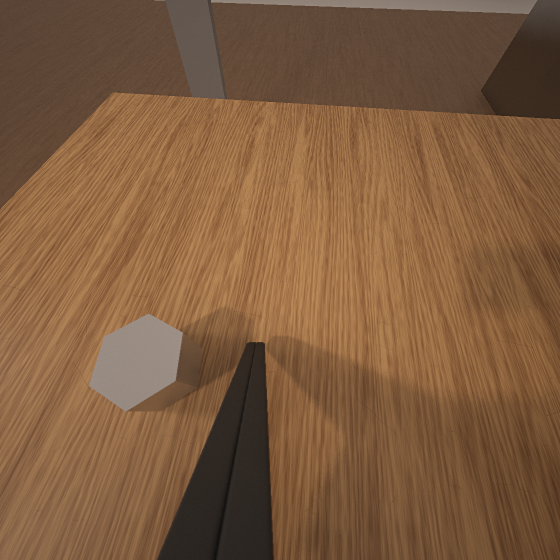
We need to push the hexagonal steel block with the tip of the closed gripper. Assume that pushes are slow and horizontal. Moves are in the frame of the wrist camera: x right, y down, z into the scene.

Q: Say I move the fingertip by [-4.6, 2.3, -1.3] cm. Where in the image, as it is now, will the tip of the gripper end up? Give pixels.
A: [154, 404]

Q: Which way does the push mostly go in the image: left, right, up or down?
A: left

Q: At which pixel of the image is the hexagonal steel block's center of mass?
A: [154, 363]

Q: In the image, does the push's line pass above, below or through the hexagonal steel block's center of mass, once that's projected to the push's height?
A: Below it

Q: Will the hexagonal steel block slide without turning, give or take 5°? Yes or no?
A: No

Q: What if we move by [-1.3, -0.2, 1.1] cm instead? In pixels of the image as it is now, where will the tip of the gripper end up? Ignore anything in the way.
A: [234, 338]

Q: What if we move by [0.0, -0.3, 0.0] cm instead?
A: [256, 340]

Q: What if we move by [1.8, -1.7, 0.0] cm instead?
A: [290, 313]

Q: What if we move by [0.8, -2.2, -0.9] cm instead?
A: [270, 306]
